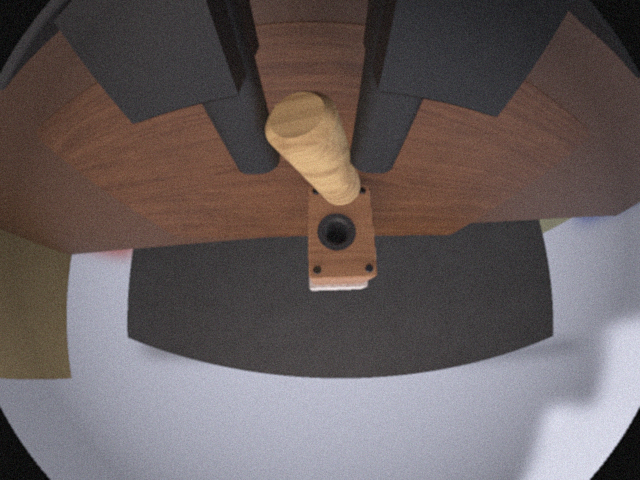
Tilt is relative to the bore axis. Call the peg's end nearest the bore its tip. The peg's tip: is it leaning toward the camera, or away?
away
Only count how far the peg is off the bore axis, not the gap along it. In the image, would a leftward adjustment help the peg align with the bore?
No
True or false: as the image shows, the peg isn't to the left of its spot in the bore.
False
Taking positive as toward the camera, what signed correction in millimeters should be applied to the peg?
-4 mm
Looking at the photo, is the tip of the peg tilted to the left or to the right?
To the right.
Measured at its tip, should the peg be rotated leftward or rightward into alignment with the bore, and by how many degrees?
Leftward, 12°
